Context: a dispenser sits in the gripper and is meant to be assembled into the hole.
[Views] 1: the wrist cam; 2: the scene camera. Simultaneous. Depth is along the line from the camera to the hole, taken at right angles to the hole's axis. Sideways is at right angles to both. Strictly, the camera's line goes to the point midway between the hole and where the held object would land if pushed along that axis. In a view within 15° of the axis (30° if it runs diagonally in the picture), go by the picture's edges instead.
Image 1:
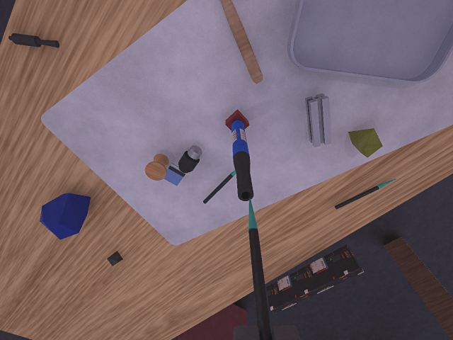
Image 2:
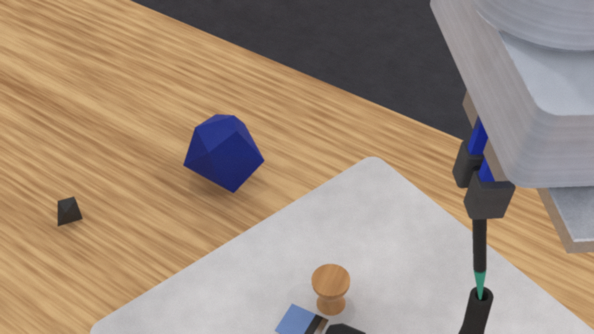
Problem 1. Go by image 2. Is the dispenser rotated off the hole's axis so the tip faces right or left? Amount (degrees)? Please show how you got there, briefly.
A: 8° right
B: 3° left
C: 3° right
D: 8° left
Tip at (480, 298)
50 mm back along its center line: (479, 233)
If it were straight, that would be at (497, 230)
The difference has a component of 16.9 px left
At about 2.53 px/mm, that's 16.9 / 2.53 = 6.7 mm
Its rear end leans asin(6.7 / 50) = 8° that way, so its tip points right
=> A

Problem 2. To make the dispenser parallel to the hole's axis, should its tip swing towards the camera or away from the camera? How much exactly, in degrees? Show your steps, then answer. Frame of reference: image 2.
Tip at (480, 298)
50 mm back along its center line: (479, 233)
If it were straight, that would be at (497, 230)
The difference has a component of 6.9 px towards the camera
At about 1.86 px/mm, that's 6.9 / 1.86 = 3.7 mm
Its rear end leans asin(3.7 / 50) = 4° that way, so its tip points away from the camera
=> 4° towards

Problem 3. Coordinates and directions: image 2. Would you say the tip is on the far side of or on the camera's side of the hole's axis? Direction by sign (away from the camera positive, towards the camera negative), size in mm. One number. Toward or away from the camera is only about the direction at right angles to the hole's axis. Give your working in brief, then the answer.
Image 2: tip at (480, 298), hole at (481, 295)
Image 1: tip at (249, 199), hole at (245, 195)
Let g be the gap along the axis, d the offset away from image 2's camera, and s the offset to the right in image 2
s ≈ -0.3 mm
In image 2 it looks -1.7 mm out along the axis: 0.58 g + 0.82 d = -1.7
In image 1 it looks 2.8 mm out along the axis: 0.62 g - 0.47 d - 0.63 s = 2.8
Solving: g = 1.7 mm, d = -3.3 mm
=> -3.3
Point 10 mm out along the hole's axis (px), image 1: (246, 205)
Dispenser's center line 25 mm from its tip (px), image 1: (253, 230)
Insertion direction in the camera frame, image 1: [0.00, -0.52, 0.85]
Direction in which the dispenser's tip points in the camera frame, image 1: [0.00, -0.65, 0.76]
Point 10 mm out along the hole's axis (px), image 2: (485, 282)
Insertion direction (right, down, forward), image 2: [0.04, 0.69, 0.72]
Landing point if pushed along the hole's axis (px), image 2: (479, 300)
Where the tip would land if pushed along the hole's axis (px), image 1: (249, 197)

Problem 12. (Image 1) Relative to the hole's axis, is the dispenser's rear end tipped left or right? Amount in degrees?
1° left

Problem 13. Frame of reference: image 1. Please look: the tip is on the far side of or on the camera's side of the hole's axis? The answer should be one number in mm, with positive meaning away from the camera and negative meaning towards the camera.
2.2
